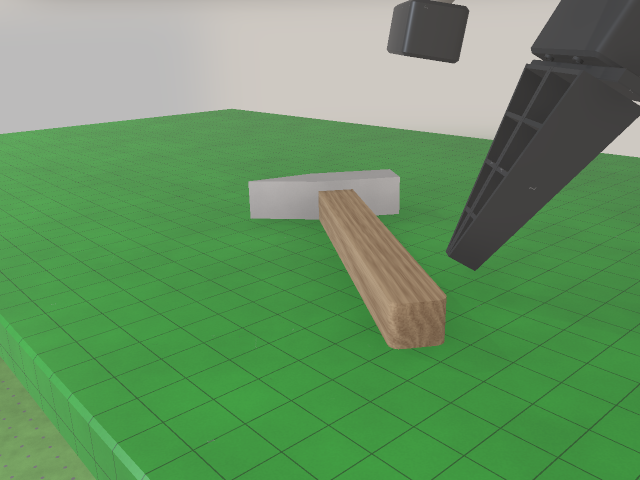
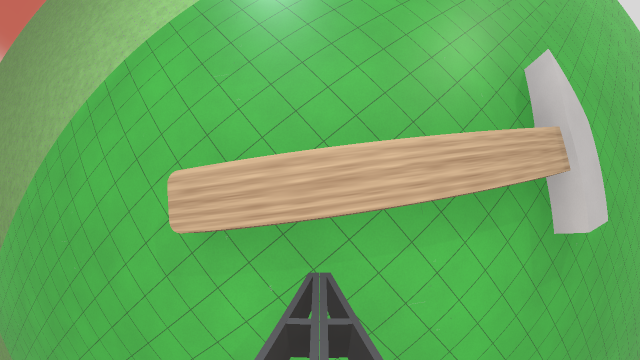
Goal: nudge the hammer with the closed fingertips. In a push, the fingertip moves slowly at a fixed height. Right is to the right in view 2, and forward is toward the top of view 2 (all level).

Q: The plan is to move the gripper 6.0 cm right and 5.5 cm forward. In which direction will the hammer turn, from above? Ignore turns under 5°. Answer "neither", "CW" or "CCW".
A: CW
